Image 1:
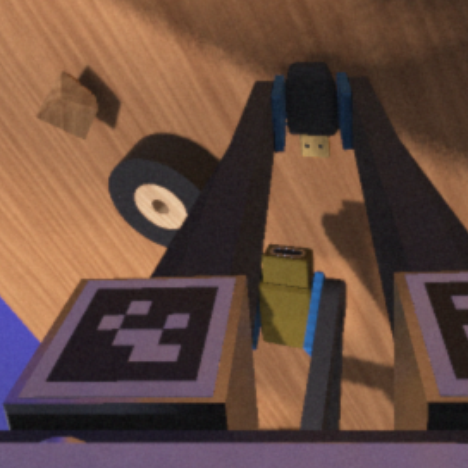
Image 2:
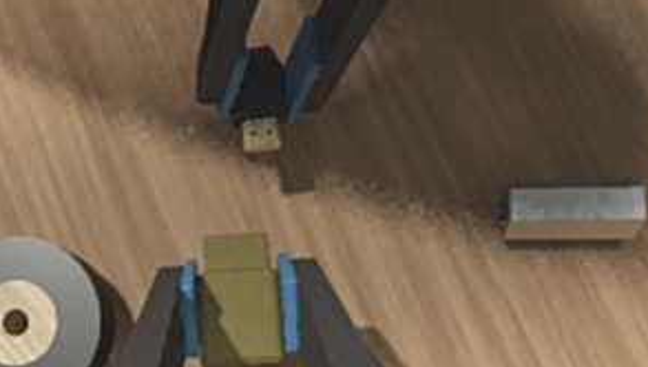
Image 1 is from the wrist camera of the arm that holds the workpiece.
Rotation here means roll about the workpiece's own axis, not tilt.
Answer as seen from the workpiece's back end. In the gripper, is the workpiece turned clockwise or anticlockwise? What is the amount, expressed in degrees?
Clockwise, 17°
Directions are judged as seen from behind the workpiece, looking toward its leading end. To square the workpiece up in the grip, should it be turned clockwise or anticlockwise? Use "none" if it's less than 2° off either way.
Anticlockwise
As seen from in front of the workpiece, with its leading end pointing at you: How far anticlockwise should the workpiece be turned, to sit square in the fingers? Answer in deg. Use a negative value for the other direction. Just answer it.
-17
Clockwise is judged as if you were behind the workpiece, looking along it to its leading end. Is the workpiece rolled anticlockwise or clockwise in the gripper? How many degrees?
Clockwise, 17°
